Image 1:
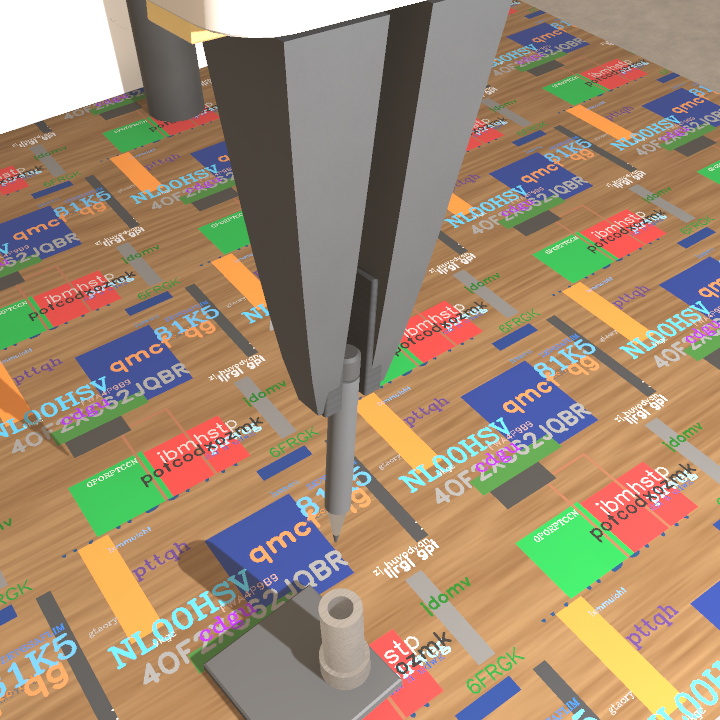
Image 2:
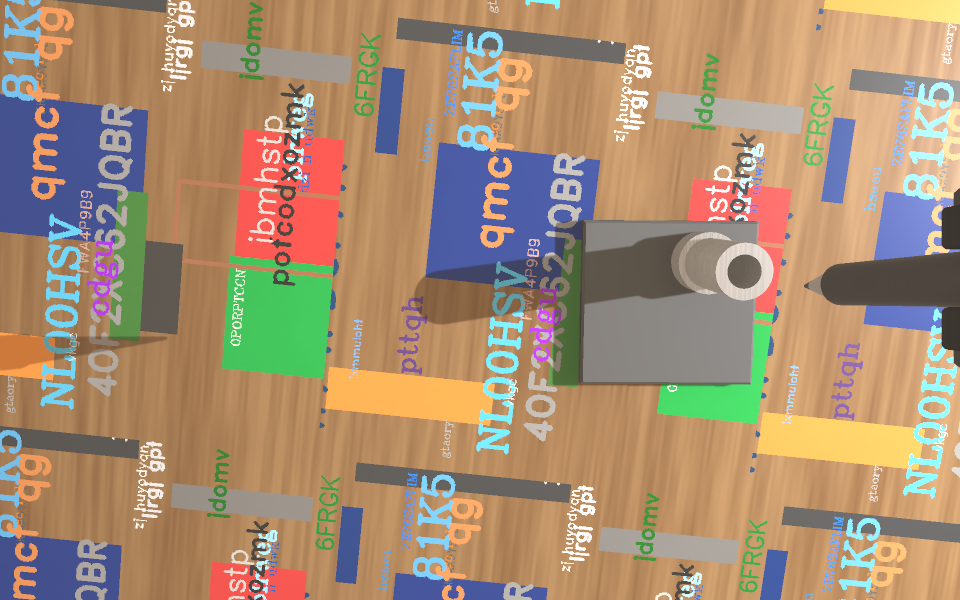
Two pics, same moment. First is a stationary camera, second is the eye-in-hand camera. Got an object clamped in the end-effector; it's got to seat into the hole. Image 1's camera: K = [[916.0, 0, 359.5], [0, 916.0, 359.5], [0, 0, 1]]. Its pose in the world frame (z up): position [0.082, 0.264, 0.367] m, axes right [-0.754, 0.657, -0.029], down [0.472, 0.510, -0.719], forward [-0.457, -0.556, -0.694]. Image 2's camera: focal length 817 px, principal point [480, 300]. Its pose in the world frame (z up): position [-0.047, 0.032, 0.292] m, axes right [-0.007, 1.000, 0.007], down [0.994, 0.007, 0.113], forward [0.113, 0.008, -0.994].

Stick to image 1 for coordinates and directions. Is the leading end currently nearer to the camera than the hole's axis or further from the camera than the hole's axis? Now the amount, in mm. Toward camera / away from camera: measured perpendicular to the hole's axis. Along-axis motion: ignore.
0 mm

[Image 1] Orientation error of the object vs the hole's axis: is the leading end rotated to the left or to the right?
left

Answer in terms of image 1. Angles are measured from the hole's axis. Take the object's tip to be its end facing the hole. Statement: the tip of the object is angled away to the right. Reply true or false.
false

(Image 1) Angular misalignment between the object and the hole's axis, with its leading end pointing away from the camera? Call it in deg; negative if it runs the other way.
-4.2

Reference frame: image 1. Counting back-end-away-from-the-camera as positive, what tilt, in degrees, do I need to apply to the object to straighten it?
-4.2 degrees

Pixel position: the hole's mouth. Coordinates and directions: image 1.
[340, 607]

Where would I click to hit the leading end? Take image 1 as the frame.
[335, 541]

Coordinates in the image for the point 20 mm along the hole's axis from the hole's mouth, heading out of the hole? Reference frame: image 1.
[338, 579]

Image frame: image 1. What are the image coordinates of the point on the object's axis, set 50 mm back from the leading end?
[341, 440]

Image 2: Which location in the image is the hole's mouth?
[744, 271]

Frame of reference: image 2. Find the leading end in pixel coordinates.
[805, 286]

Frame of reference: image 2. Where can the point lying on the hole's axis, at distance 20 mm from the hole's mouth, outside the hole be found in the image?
[768, 277]

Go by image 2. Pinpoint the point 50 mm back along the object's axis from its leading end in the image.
[916, 281]

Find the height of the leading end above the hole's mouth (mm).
44 mm

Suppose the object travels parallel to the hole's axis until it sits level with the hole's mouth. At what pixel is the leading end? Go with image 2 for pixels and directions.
[745, 271]

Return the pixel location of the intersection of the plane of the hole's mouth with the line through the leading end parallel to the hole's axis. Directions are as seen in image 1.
[341, 608]

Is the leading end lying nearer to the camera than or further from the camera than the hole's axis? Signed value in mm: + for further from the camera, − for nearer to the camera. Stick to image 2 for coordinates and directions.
0
